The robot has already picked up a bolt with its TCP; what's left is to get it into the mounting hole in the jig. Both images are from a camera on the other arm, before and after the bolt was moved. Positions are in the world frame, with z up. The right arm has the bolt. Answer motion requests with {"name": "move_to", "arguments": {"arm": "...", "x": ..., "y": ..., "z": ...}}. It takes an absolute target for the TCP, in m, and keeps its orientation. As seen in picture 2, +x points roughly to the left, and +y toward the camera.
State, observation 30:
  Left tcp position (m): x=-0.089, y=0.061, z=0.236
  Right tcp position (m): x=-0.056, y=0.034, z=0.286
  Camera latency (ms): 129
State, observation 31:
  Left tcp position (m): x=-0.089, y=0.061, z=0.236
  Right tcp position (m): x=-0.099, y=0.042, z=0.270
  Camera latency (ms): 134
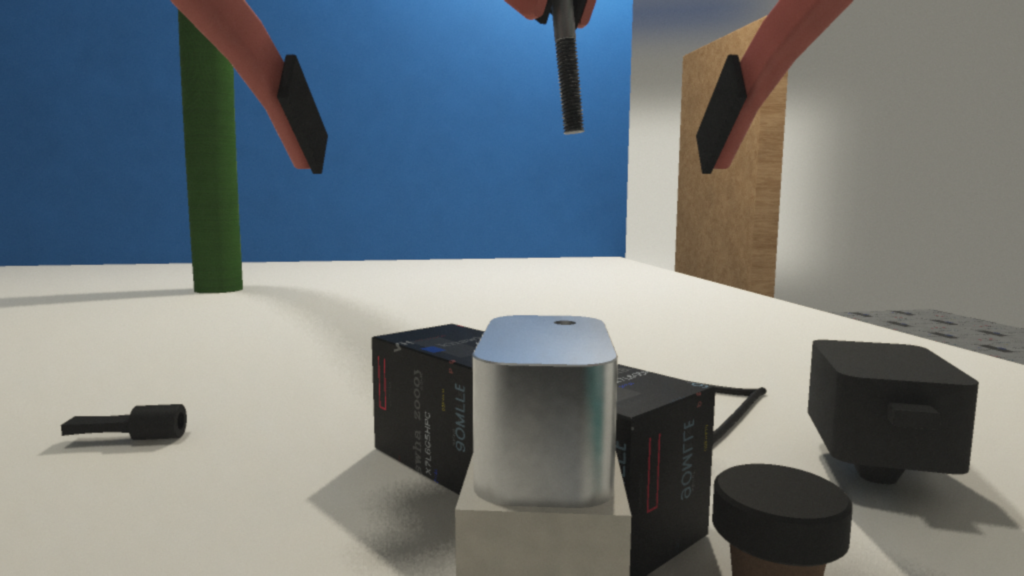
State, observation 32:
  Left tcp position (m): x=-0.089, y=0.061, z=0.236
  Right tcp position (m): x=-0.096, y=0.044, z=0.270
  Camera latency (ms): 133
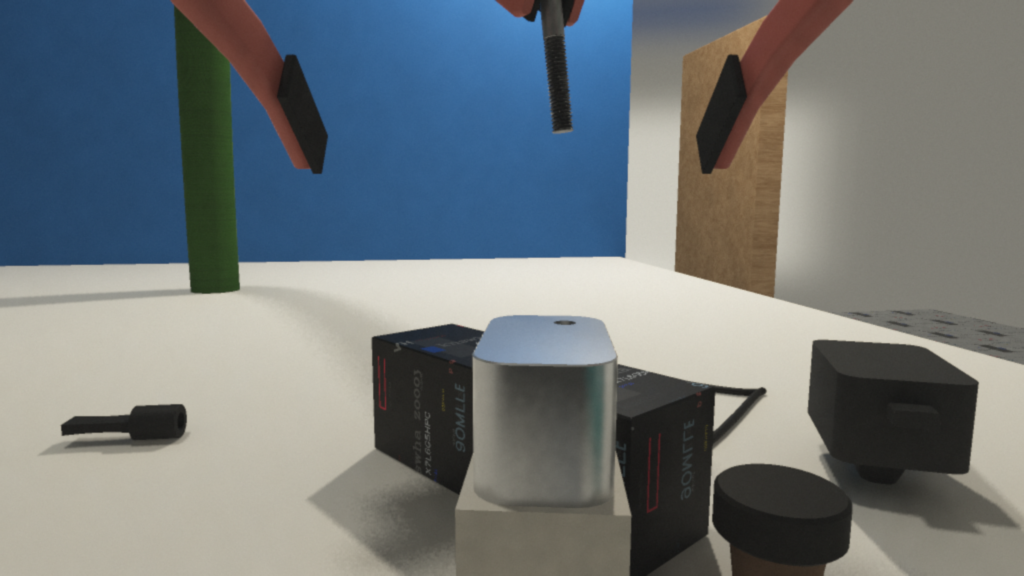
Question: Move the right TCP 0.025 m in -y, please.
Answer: {"name": "move_to", "arguments": {"arm": "right", "x": -0.096, "y": 0.019, "z": 0.270}}

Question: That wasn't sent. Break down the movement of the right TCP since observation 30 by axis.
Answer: x=-0.040, y=0.010, z=-0.016

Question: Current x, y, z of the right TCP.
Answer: x=-0.096, y=0.044, z=0.270
